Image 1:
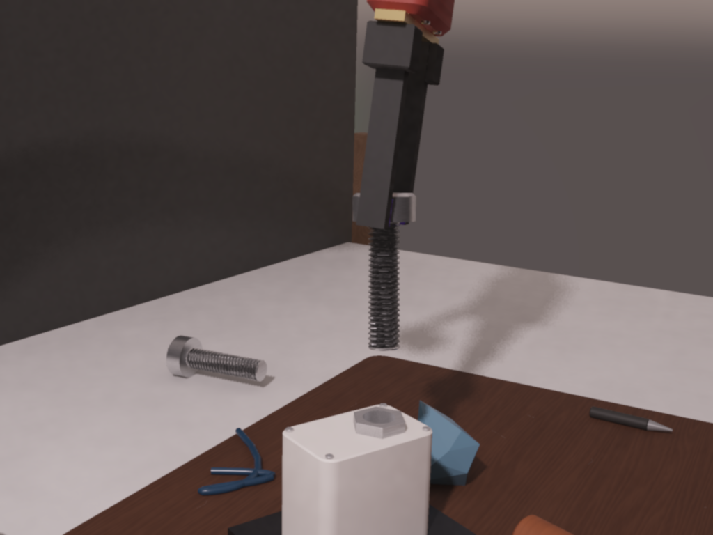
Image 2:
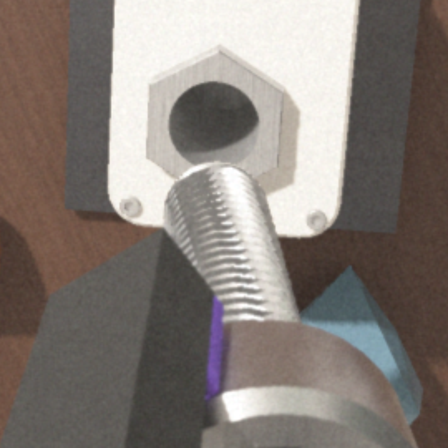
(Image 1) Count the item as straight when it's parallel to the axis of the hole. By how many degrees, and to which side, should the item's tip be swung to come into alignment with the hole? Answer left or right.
2 degrees, left

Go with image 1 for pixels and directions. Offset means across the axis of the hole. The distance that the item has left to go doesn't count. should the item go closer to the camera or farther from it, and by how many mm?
closer to the camera, 5 mm

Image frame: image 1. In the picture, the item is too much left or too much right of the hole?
Too much right

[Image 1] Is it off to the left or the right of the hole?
right

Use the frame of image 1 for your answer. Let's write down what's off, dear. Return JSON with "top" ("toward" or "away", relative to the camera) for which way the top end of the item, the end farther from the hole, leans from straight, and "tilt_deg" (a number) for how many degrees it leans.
{"top": "away", "tilt_deg": 8}

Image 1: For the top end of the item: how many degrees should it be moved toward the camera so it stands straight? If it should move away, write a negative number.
+8°
